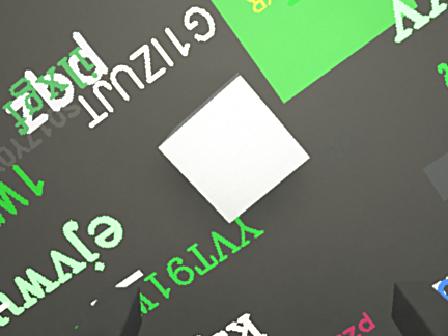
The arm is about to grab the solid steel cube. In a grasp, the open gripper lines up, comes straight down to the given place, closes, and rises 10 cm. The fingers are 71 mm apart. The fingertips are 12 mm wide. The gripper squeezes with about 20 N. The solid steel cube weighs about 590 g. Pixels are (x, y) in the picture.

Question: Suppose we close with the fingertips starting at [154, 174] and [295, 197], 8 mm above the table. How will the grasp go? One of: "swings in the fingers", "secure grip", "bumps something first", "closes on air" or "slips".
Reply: slips
